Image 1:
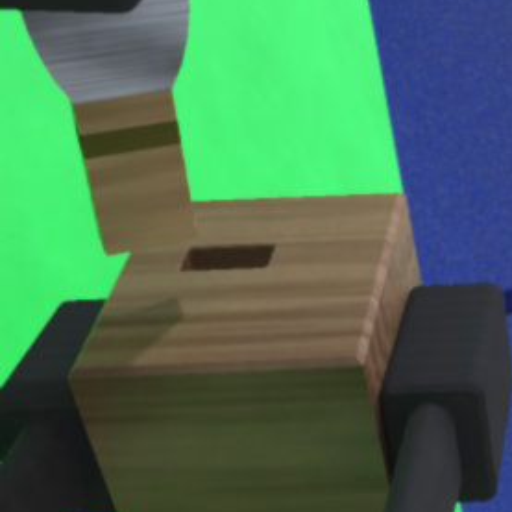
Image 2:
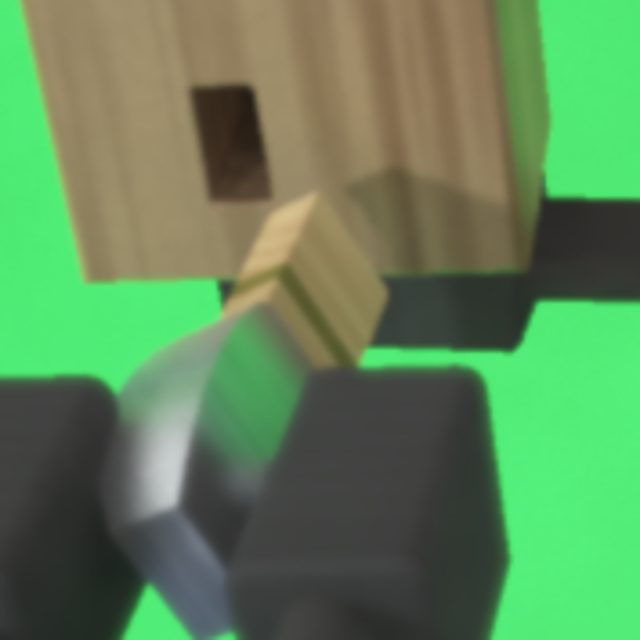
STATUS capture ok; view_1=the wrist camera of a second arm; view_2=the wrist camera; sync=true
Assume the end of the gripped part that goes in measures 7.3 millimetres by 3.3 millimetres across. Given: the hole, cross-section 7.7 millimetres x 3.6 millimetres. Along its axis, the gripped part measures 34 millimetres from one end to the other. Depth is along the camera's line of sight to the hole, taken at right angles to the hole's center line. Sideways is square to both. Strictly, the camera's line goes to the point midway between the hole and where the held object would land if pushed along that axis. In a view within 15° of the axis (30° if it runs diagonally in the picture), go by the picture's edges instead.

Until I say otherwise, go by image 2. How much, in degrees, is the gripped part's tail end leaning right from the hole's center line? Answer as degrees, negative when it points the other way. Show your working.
Leading end at [330, 252]
30 mm back along its center line: [206, 533]
If it were straight, that would be at [246, 569]
The difference has a component of 49.2 px left
At about 21.37 px/mm, that's 49.2 / 21.37 = 2.3 mm
Its tail end leans asin(2.3 / 30) = 4° that way, so its leading end points right
=> -4
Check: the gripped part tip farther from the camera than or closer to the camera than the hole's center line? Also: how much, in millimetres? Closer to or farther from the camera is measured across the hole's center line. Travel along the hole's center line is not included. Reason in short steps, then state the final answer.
Image 2: leading end at [330, 252], hole at [232, 146]
Image 1: leading end at [149, 239], hole at [226, 256]
Let g be the gap along the axis, d the offset away from image 2's camera, and s the offset to the right in image 2
s ≈ 6.9 mm
In image 2 it looks 3.9 mm out along the axis: 0.51 g + 0.86 d - 0.03 s = 3.9
In image 1 it looks 2.9 mm out along the axis: 0.85 g + 0.36 d - 0.39 s = 2.9
Solving: g = 6.1 mm, d = 1.2 mm
=> 1.2 mm farther
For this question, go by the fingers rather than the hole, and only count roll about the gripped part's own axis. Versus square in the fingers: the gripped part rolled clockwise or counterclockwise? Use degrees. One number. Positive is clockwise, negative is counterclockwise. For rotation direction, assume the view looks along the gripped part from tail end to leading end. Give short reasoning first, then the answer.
Across its leading end, its midline runs from [295, 200] to [365, 304]
Square in the fingers, that would run from [321, 194] to [340, 309]
So it's rolled about 24° counterclockwise
=> -24
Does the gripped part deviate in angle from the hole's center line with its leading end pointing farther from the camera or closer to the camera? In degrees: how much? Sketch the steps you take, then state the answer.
If it were straight, the gripped part would be seen about 32° from end-on
It's seen about 30° from end-on
Its tail end leans 32 - 30 = 2° closer to the camera, so its leading end points farther from the camera
=> 2 degrees farther
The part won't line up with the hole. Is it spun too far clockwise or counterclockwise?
It's spun 25° too far counterclockwise.
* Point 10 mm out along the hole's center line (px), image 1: [200, 158]
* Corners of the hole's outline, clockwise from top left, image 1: [188, 247], [274, 243], [266, 266], [177, 270]
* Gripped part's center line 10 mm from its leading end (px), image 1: [127, 129]
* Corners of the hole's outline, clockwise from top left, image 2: [189, 87], [253, 85], [274, 203], [211, 205]
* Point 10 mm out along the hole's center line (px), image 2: [202, 234]
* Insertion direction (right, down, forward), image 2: [-0.05, -0.59, 0.80]
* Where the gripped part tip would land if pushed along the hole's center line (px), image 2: [344, 200]
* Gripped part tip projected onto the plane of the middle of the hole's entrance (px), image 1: [166, 297]
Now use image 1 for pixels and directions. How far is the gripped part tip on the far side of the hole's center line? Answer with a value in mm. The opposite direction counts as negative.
-4.1
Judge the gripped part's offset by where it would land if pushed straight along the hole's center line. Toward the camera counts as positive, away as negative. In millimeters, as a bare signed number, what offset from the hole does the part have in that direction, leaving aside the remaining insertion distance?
4.1
